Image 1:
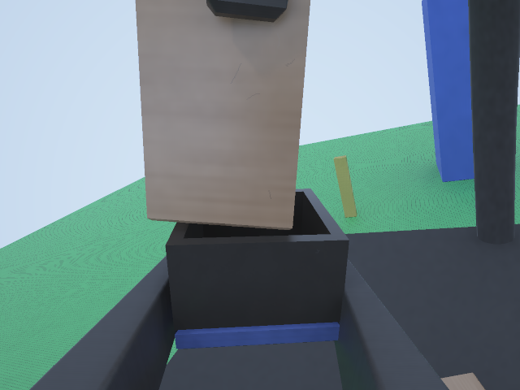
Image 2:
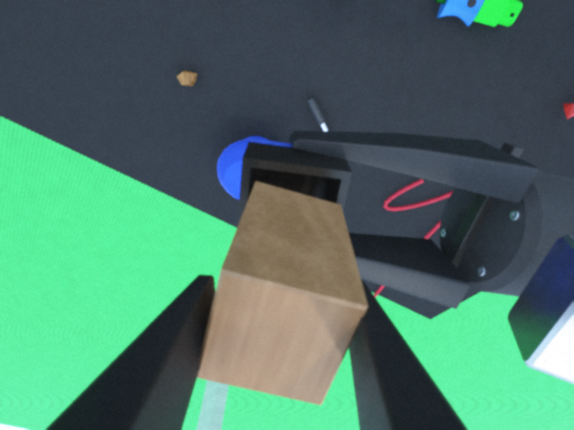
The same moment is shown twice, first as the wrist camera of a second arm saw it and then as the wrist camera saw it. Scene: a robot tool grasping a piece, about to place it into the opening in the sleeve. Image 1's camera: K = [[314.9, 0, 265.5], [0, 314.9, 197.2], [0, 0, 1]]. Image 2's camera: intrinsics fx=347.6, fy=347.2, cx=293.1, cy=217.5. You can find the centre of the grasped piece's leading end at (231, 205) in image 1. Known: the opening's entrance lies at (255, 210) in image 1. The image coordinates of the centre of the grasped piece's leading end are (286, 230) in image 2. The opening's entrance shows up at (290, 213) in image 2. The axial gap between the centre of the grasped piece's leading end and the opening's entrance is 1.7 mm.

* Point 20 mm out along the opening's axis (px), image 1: (254, 146)
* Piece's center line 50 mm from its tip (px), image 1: (235, 25)
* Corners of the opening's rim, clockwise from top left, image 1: (201, 193), (303, 191), (331, 234), (183, 238)
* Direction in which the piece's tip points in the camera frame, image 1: [-0.05, 0.96, 0.27]
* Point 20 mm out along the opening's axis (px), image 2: (290, 237)
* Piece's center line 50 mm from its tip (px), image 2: (280, 301)
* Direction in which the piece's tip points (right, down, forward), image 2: [0.02, -0.41, 0.91]
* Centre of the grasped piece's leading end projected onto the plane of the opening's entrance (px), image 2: (286, 228)
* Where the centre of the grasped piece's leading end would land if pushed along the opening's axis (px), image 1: (231, 210)
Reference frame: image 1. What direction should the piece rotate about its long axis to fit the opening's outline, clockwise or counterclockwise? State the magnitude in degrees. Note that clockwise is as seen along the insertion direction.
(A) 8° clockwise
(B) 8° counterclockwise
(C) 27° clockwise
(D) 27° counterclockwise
B
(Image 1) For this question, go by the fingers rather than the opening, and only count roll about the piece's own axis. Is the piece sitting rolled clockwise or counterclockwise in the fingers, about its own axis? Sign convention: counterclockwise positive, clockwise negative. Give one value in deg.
-14
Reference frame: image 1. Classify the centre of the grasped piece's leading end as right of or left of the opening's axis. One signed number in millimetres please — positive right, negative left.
-7
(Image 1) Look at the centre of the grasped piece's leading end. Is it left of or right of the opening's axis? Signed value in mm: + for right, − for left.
-7
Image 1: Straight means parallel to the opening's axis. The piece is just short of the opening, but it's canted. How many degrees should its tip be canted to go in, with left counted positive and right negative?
-3°
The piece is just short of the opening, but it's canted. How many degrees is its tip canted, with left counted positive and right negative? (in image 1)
+3°
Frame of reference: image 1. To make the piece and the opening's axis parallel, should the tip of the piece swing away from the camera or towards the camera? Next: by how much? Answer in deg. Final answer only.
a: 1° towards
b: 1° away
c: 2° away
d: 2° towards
c
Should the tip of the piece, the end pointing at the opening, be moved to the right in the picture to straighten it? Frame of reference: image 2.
No
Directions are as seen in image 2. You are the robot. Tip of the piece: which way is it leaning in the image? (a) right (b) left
a
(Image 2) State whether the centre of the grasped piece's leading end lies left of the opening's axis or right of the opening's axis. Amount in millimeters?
Left, 1 mm
